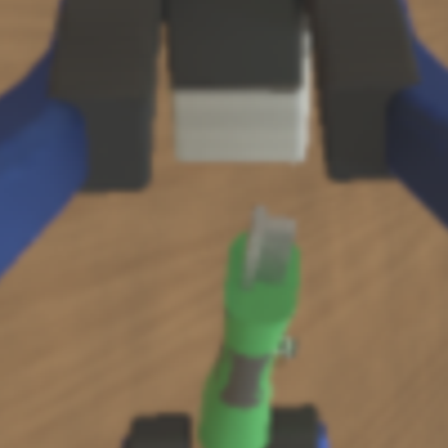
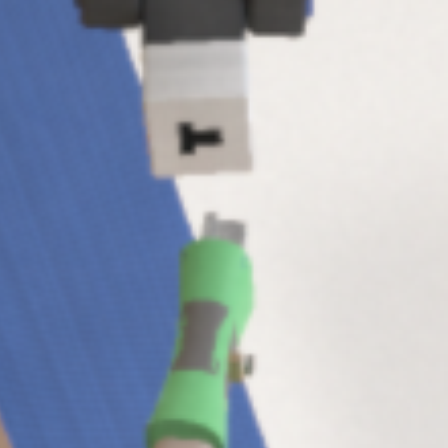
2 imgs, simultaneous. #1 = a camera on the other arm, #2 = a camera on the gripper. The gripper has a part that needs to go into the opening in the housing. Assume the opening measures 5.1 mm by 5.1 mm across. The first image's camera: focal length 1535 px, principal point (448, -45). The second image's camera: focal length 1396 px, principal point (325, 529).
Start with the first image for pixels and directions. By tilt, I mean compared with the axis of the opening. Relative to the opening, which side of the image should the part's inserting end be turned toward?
Left

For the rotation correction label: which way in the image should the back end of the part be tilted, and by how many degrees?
Right, 9.8°

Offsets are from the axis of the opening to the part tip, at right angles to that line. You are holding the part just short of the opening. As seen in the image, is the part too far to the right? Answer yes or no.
Yes

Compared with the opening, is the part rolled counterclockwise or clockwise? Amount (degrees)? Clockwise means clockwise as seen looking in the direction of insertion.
Hard to tell from this view: somewhere between 28.0 deg clockwise and 4.0 deg counterclockwise. I'd look again from closer, or from another side.

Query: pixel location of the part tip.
(273, 223)

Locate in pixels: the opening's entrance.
(244, 120)

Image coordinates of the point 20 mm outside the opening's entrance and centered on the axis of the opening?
(251, 257)

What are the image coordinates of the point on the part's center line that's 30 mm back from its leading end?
(237, 399)

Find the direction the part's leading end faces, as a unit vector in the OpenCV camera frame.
[0.21, -0.79, -0.57]

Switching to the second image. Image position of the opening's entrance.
(200, 138)

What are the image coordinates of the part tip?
(227, 226)

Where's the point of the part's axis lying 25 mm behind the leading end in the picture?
(196, 400)

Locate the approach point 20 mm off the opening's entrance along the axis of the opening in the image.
(206, 262)

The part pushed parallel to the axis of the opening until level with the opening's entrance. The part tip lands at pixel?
(221, 136)

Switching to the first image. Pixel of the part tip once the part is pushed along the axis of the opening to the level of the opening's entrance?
(269, 121)

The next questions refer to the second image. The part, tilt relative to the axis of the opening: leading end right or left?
right

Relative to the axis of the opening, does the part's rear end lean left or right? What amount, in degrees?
left, 9.9 deg
